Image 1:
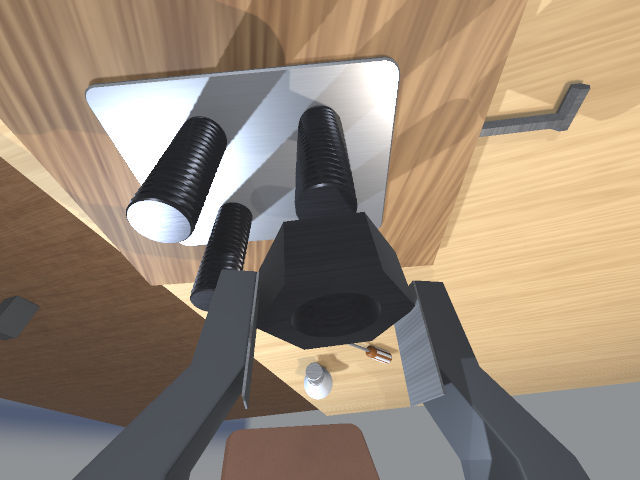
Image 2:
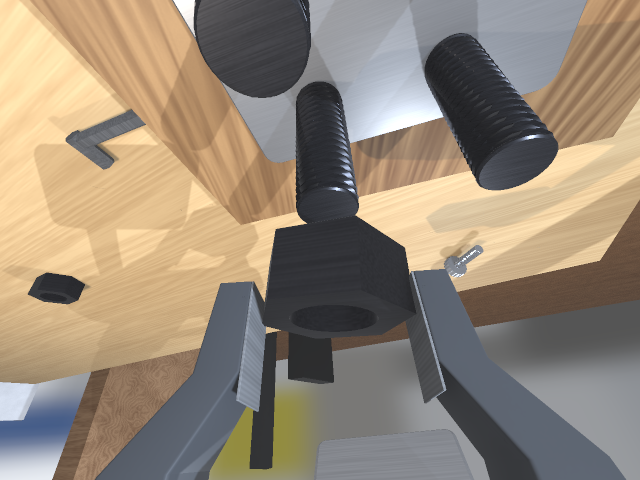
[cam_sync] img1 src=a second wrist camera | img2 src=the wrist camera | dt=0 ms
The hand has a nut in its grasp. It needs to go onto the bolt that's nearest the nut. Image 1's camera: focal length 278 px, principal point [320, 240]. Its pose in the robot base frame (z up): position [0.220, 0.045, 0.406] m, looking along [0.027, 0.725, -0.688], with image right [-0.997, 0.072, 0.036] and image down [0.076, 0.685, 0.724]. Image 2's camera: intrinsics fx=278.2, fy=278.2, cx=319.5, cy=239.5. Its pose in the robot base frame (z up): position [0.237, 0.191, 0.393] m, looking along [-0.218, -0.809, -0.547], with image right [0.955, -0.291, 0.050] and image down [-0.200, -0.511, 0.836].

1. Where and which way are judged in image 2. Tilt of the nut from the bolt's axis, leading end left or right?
Right

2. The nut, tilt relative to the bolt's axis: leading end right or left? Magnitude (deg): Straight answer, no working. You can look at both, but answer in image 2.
Right, 4 deg

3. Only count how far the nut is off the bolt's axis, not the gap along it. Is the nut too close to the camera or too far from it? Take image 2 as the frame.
Too close

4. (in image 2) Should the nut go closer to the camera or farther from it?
Farther

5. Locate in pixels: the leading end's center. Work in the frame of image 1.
[327, 259]

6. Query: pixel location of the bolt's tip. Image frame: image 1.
[326, 210]

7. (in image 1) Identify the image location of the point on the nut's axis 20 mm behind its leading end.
[336, 316]

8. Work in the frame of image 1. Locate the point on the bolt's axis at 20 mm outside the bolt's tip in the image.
[329, 251]

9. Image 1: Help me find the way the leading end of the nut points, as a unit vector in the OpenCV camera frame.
[-0.10, -0.73, 0.68]

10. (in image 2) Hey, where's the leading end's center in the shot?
[332, 256]

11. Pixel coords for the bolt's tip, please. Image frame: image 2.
[328, 210]

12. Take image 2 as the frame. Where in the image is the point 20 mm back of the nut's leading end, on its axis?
[333, 318]

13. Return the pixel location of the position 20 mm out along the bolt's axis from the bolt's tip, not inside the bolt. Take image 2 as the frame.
[332, 257]

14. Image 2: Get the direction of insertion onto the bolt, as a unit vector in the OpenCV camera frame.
[-0.05, -0.84, 0.55]

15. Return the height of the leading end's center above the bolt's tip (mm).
21 mm

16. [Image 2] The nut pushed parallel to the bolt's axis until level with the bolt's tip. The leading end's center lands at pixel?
[328, 205]

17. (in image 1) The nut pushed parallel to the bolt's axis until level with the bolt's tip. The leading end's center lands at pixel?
[324, 216]
